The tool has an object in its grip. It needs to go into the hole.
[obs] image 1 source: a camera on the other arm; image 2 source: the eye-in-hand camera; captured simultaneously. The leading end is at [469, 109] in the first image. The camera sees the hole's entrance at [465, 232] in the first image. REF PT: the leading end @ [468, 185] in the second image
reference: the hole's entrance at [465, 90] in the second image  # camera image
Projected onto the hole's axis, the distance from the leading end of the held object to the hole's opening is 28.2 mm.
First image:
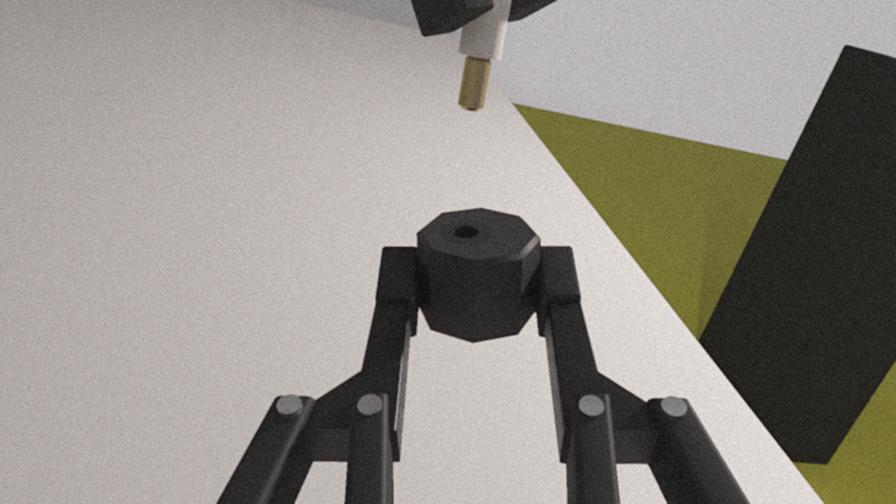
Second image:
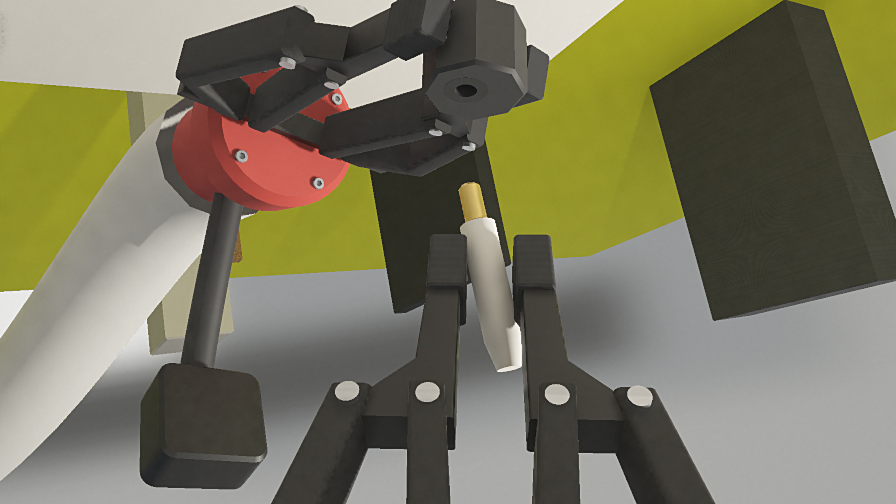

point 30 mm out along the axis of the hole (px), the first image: [467, 102]
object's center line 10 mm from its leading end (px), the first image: [478, 60]
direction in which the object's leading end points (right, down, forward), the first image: [-0.16, 0.92, 0.36]
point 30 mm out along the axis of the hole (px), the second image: [464, 192]
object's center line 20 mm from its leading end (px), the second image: [484, 258]
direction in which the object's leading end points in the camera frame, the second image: [-0.19, -0.92, 0.34]
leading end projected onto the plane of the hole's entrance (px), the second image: [470, 89]
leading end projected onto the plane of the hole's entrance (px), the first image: [467, 229]
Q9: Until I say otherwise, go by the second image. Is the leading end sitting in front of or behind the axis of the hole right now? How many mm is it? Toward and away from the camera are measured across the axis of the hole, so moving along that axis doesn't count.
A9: in front, 0.6 mm
